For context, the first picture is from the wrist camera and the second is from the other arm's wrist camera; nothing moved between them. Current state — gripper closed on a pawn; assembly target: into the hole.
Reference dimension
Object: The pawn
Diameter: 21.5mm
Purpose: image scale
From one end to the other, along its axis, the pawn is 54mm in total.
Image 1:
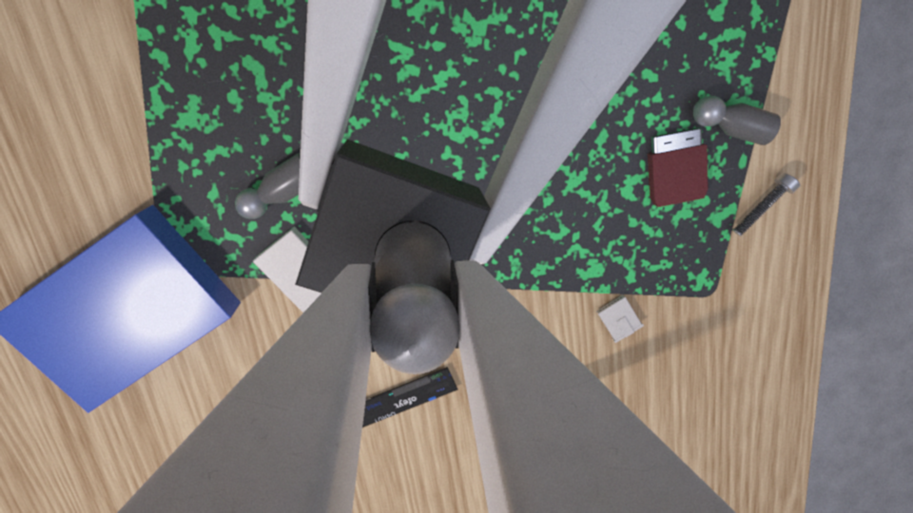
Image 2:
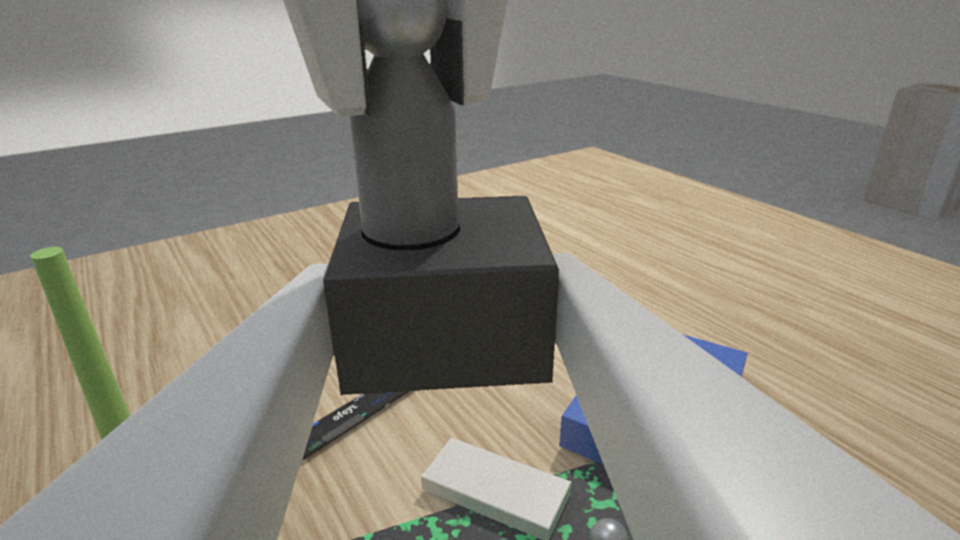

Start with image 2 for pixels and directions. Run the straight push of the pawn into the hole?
Yes. It's lined up and straight, so push it straight in.
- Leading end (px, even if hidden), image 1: x=412, y=257
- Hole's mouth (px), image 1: x=412, y=256
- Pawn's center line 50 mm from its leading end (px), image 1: x=415, y=340
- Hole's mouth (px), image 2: x=411, y=229
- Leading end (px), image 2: x=410, y=226
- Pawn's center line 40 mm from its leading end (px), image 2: x=397, y=33
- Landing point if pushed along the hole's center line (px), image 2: x=411, y=229
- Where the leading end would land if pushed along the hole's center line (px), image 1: x=412, y=256
